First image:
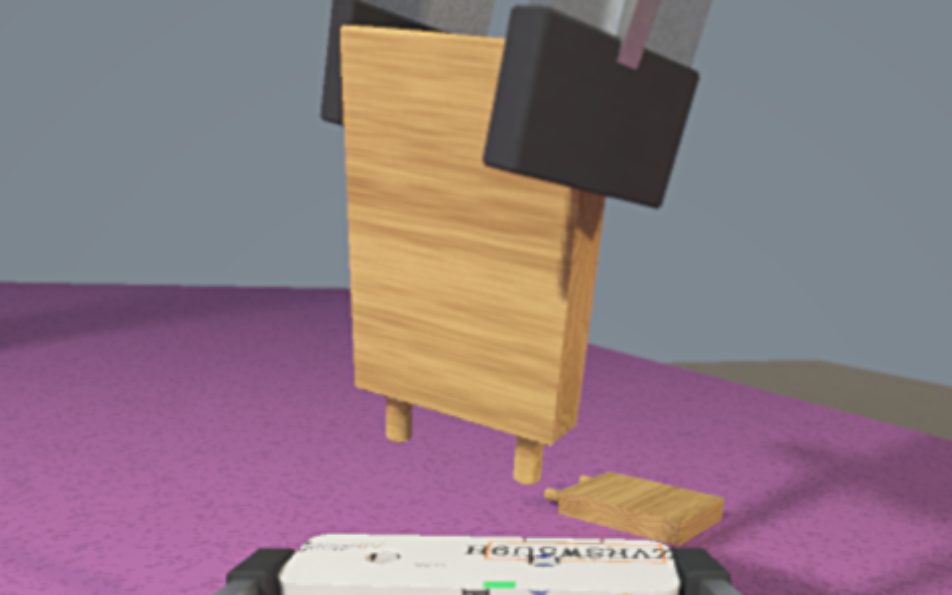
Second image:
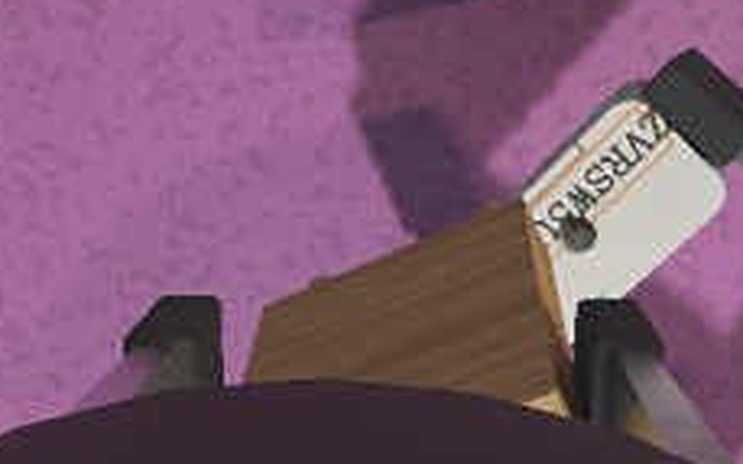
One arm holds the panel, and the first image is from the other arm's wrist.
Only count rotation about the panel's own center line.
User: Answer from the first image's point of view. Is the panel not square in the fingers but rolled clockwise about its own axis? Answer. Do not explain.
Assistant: no
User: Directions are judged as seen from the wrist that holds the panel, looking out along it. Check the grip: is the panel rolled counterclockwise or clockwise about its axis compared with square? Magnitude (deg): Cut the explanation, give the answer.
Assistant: 24.9° counterclockwise
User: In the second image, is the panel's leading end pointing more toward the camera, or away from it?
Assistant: away
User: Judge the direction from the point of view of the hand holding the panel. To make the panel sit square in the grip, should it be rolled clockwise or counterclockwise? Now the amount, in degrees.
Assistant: 24.9° clockwise
